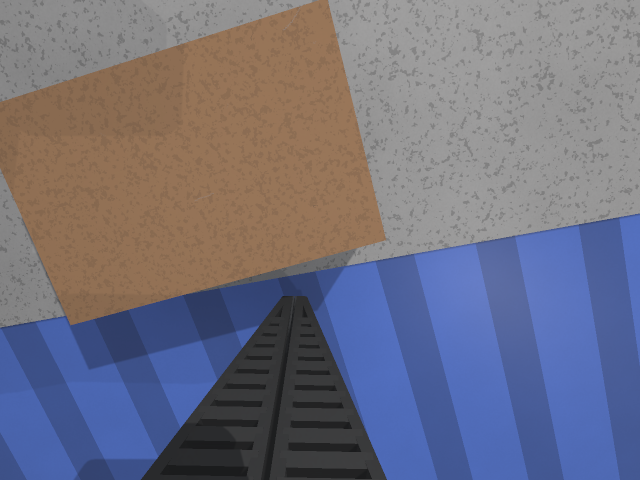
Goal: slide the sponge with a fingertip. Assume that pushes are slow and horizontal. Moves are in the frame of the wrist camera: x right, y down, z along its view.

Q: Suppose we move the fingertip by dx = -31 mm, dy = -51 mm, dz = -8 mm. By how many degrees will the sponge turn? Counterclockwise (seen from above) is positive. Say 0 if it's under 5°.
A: 0
